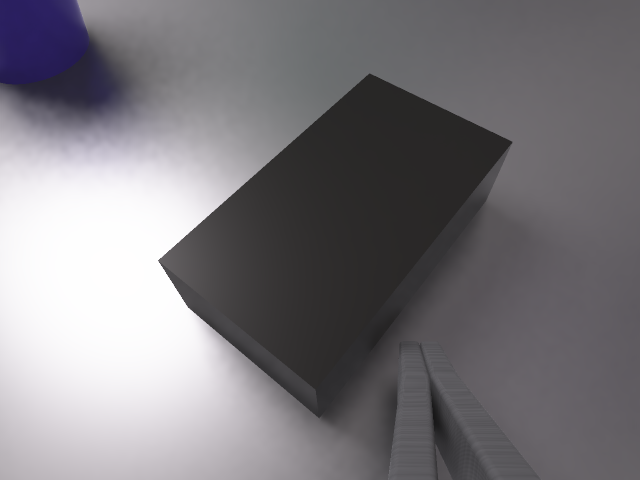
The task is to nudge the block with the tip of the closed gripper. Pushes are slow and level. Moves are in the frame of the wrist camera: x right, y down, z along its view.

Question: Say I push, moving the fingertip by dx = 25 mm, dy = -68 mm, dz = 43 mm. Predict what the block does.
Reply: It slides, and turns counterclockwise by about 15° (seen from above).

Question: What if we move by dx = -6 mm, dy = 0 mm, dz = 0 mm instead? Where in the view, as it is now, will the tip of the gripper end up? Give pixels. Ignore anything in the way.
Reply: (397, 366)
